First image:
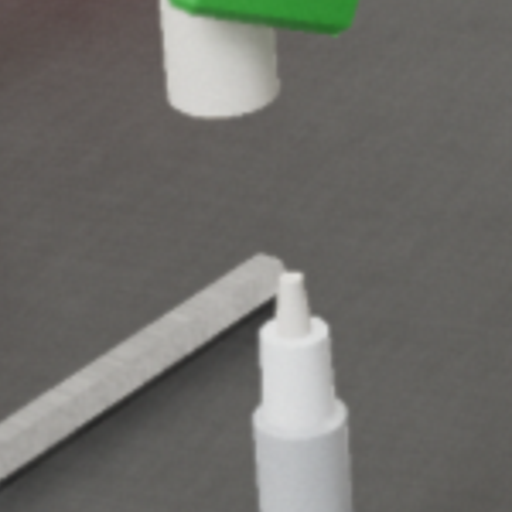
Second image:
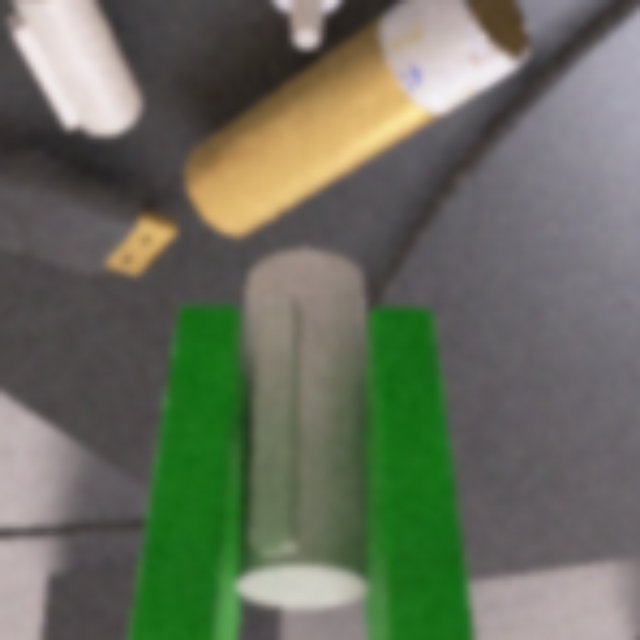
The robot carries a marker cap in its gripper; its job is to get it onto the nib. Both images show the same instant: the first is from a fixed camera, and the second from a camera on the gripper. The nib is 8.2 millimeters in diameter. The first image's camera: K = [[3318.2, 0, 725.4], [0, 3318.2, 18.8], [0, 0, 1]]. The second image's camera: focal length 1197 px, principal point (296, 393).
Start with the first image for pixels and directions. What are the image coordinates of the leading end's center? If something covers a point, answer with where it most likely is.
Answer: (223, 95)
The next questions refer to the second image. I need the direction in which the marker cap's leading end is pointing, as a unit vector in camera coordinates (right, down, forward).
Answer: [0.01, -0.89, 0.46]
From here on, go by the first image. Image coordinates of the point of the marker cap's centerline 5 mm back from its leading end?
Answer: (220, 52)
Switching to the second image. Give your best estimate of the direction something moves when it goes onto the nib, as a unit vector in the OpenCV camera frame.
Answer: [0.01, -0.89, 0.46]
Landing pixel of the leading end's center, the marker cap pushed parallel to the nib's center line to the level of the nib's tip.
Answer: (307, 86)
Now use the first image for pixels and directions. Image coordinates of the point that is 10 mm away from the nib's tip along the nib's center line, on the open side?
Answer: (285, 197)
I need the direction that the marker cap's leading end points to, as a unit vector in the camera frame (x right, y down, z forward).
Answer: [0.01, 0.91, 0.40]
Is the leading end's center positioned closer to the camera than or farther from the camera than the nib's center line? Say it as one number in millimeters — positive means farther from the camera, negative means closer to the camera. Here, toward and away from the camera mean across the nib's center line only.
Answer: -4.3
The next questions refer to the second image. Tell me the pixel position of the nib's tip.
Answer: (306, 38)
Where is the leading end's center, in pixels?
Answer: (305, 280)
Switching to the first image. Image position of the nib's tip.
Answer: (290, 277)
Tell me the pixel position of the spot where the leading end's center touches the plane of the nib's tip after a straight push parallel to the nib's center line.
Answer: (239, 300)
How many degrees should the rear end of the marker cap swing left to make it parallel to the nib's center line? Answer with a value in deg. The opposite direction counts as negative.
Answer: 0
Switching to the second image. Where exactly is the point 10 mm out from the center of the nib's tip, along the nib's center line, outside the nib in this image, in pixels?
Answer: (305, 114)
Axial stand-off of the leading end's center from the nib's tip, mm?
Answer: 24.8 mm
